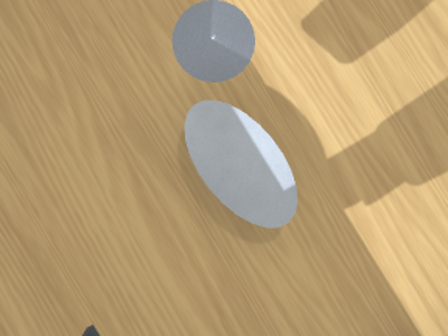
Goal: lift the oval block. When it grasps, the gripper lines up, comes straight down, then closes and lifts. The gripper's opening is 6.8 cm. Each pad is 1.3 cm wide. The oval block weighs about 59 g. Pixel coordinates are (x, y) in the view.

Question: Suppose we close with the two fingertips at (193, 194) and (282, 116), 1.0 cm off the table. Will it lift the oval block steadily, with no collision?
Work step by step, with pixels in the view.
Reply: Way in: clear.
The fingers overlap it by 1.3 cm from their tips.
Width at the pads: 4.3 cm
Once gripped, the pads press on it head-on.
Weight: about 59 g
Center of mass: (239, 163), 0.3 cm horizontally from the middle of where it's gripped
The pads can hold that.
Answer: Yes
